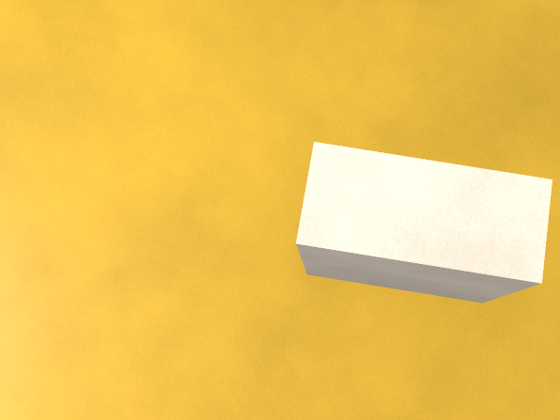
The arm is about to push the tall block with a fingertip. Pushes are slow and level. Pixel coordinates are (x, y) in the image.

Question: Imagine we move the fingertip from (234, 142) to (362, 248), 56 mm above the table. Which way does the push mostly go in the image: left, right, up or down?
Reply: right

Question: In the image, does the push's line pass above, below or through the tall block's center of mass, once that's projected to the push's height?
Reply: Below it

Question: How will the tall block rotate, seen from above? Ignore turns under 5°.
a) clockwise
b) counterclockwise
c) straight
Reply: b
